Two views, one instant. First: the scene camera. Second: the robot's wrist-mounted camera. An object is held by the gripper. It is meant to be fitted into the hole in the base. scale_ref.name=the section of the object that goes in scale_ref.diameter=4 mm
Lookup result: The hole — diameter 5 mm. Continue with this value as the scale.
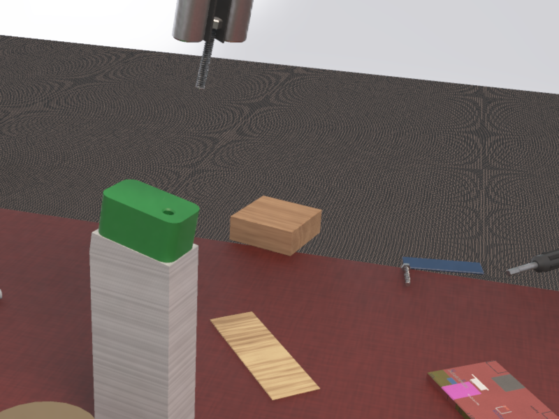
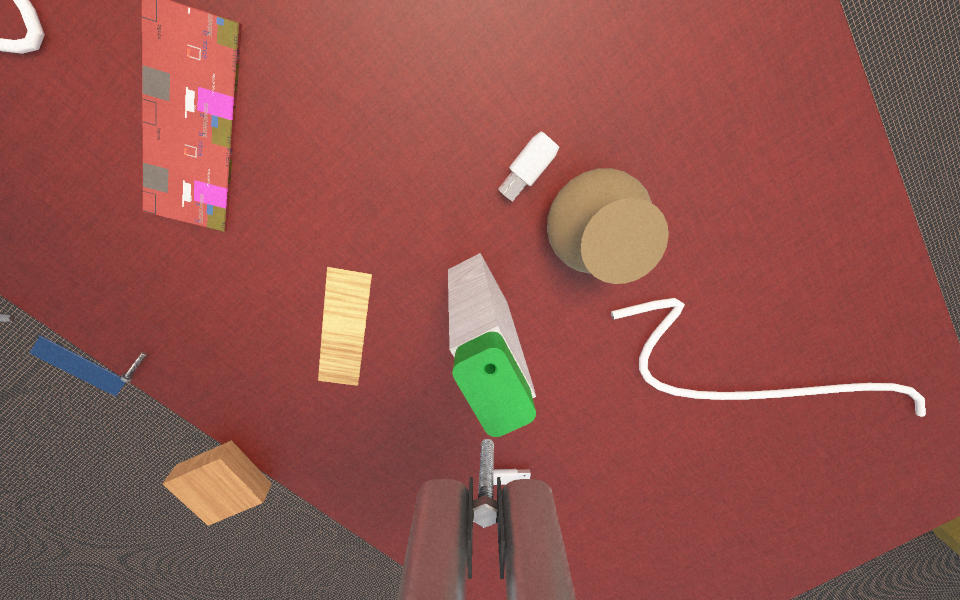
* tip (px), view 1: (199, 87)
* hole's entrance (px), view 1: (168, 211)
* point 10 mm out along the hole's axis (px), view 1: (171, 192)
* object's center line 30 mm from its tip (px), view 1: (214, 18)
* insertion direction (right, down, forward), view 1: [-0.20, 0.88, 0.43]
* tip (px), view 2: (487, 443)
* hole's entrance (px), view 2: (490, 369)
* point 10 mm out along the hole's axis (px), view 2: (490, 380)
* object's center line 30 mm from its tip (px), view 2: (485, 516)
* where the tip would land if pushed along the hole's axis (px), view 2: (485, 360)
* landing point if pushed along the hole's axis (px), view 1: (177, 215)

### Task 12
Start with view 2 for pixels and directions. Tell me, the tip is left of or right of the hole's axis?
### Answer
left

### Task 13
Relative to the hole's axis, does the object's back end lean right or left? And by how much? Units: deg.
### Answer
left, 2.1 degrees

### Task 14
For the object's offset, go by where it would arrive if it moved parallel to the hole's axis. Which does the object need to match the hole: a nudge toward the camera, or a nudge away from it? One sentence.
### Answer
It needs a nudge away from the camera.

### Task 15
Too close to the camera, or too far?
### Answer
Too close.

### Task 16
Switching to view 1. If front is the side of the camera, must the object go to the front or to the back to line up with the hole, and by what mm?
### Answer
To the back, 2.4 mm.
